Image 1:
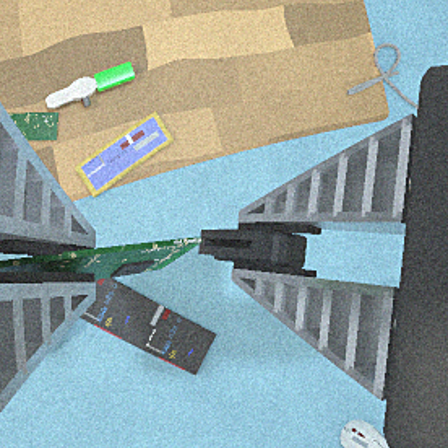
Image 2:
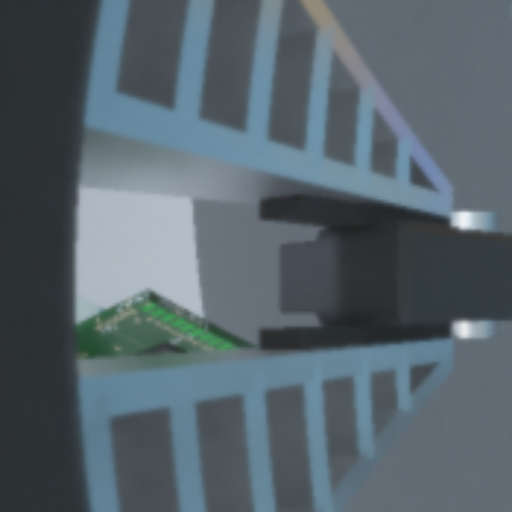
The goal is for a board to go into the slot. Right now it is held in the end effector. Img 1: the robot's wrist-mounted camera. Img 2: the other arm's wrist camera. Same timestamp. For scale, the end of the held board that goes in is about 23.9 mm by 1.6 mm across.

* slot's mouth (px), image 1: [226, 243]
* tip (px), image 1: [180, 253]
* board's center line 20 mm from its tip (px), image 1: [121, 261]
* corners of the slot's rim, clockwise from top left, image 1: [205, 238], [251, 240], [250, 248], [204, 245]
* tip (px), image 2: [205, 324]
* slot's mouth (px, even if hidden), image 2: [354, 280]
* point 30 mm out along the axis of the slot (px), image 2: [229, 287]
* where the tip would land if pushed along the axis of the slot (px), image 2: [312, 322]
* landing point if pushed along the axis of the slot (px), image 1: [242, 261]
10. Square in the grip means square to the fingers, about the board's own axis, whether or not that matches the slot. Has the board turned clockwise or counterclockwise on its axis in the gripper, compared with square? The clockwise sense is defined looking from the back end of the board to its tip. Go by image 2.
counterclockwise
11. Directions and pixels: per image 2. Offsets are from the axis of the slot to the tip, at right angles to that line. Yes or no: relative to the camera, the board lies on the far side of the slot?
No
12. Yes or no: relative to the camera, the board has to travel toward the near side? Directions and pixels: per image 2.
No
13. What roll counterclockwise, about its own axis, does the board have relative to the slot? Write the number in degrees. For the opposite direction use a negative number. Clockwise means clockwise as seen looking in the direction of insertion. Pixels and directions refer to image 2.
23
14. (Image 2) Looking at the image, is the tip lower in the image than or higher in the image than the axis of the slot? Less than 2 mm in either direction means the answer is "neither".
lower
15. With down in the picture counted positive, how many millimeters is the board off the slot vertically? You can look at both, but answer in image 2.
6 mm
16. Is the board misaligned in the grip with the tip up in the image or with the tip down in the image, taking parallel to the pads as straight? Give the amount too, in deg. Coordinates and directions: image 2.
7° up
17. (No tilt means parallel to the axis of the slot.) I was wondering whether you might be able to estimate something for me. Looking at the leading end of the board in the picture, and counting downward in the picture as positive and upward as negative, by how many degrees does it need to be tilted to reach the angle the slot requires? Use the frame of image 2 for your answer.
+11°
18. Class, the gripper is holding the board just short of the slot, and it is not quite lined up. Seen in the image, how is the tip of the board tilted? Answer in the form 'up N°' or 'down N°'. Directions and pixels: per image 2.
up 11°
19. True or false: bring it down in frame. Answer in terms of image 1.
False
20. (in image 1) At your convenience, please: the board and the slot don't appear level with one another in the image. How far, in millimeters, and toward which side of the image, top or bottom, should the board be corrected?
Toward the top, 5 mm
